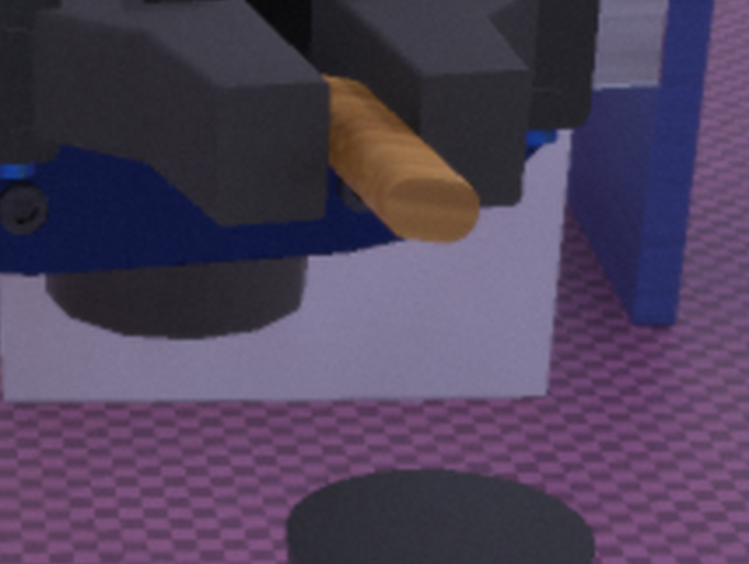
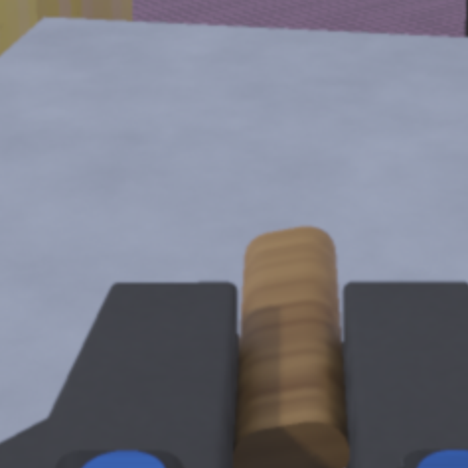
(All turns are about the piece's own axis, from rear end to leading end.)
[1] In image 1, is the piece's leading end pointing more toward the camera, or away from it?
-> toward
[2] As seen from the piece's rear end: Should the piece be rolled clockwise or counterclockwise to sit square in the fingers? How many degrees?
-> 11° clockwise
